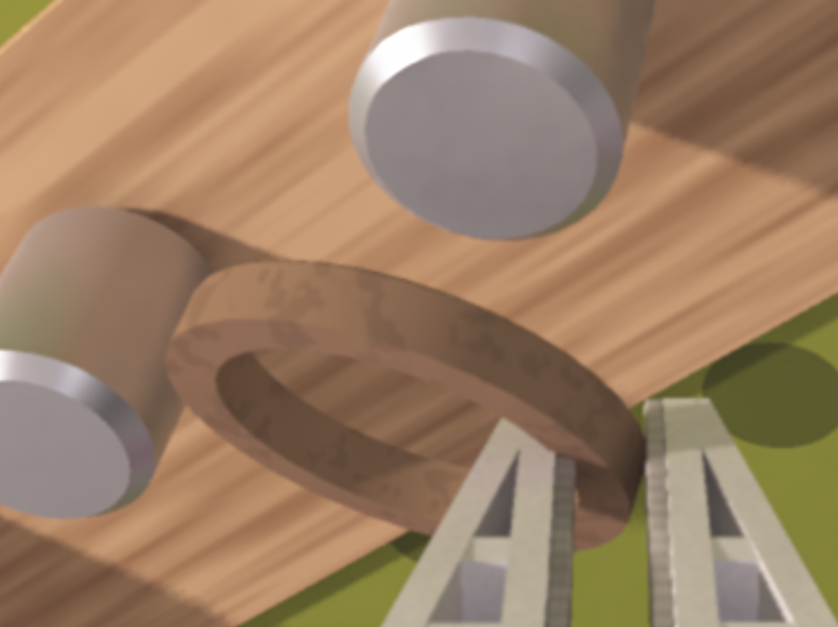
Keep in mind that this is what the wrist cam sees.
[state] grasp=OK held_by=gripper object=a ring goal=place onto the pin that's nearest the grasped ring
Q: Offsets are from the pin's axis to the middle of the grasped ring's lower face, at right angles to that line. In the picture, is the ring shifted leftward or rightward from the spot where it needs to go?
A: It's shifted rightward.
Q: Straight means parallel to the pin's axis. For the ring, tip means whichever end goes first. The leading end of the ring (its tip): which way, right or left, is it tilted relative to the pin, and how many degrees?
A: Right, 3.5°
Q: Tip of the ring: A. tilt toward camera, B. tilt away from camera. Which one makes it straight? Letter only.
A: B
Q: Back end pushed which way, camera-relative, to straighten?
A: Toward the camera.
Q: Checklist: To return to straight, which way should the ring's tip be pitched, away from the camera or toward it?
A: The tip should be pitched 21.7° away from the camera.
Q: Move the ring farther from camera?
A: No
